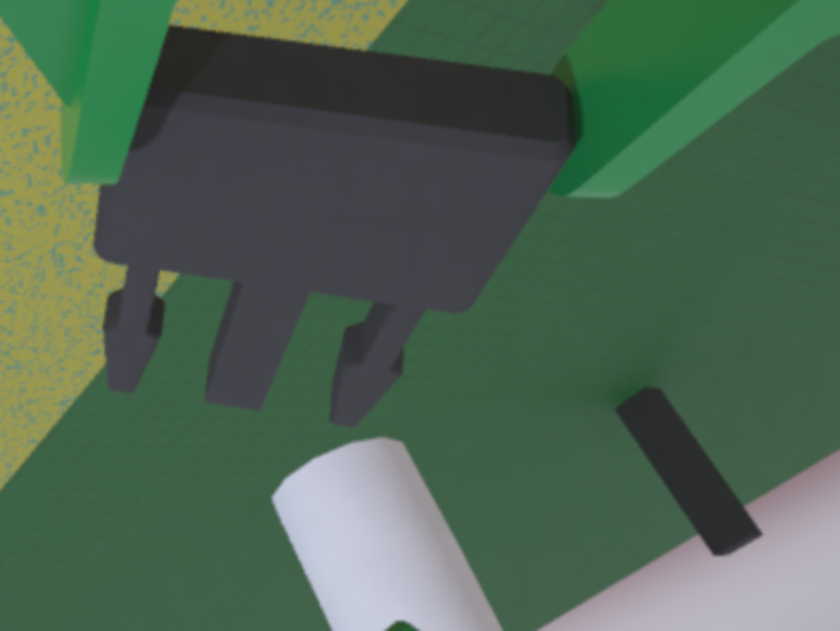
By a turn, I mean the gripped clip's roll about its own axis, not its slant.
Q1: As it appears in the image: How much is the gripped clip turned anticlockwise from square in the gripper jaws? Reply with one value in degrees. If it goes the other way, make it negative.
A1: -10.4
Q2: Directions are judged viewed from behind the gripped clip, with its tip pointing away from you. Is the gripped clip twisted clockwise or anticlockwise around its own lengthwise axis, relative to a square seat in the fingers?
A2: clockwise
